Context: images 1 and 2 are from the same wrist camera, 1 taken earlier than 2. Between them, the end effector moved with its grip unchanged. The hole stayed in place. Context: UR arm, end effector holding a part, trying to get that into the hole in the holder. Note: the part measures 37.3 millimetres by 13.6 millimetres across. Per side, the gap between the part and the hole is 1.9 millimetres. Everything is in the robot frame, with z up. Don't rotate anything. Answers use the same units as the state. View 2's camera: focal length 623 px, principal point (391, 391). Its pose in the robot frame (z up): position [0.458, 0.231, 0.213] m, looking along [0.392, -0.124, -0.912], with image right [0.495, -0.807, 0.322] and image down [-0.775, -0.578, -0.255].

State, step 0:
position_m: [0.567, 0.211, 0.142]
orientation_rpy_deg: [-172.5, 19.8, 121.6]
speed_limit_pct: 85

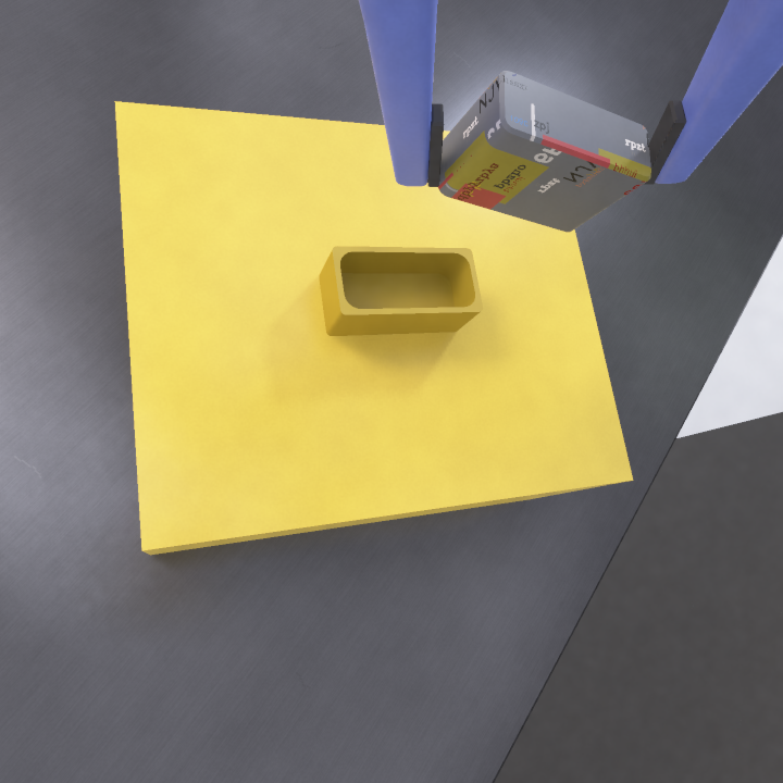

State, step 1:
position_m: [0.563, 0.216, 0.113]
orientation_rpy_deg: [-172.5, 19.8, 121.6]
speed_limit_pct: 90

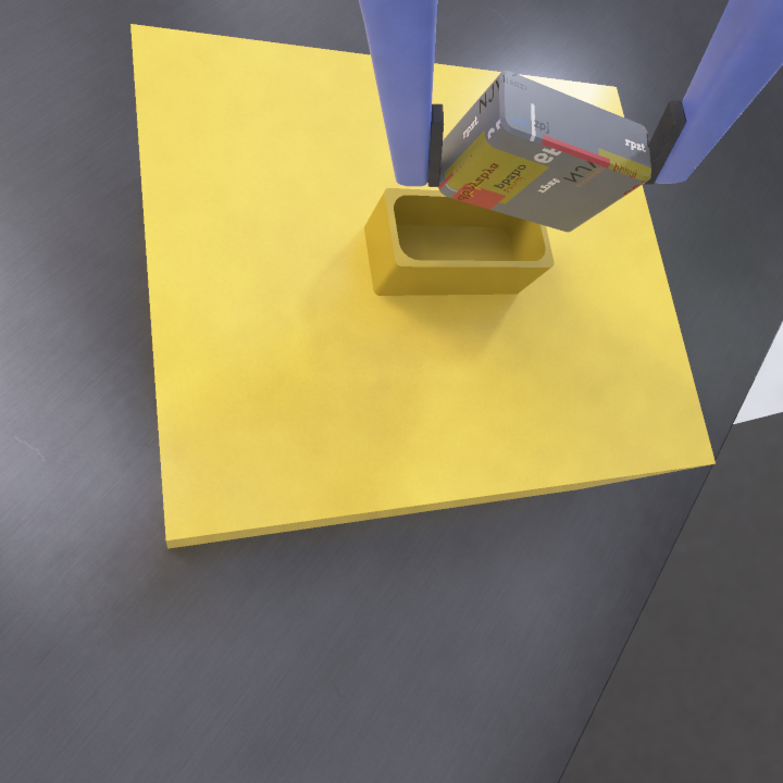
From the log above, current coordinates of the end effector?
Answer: [0.563, 0.216, 0.113]

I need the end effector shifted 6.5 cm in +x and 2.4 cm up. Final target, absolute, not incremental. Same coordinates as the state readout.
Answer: [0.628, 0.216, 0.137]
